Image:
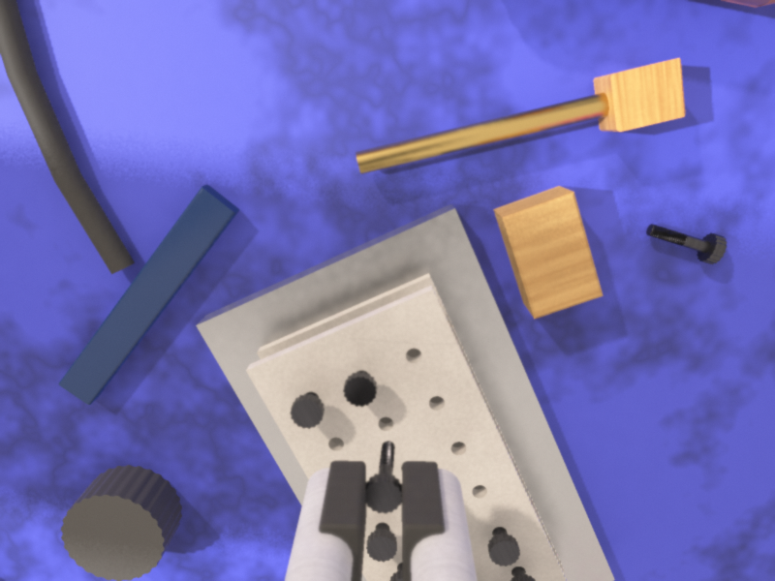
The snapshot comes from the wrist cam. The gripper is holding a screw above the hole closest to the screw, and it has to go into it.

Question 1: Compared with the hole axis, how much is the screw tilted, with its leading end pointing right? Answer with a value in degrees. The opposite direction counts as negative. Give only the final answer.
+2
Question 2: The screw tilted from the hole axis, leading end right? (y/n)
Yes
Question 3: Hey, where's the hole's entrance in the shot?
(385,424)
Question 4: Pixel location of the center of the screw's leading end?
(388,446)
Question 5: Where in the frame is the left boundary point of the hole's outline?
(378,423)
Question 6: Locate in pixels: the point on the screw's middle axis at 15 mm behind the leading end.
(383,489)
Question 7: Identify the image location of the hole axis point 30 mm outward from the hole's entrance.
(382,508)
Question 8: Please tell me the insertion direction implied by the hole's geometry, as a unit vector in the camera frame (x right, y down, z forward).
[0.02, -0.28, 0.96]
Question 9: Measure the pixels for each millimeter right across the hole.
4.3
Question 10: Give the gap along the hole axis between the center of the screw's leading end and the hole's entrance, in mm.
9.5 mm
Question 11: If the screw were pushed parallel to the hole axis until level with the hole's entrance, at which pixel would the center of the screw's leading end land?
(388,424)
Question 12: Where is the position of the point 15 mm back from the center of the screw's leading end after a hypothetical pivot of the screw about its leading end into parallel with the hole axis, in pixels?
(387,489)
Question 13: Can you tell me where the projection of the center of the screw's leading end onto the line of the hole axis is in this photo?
(385,446)
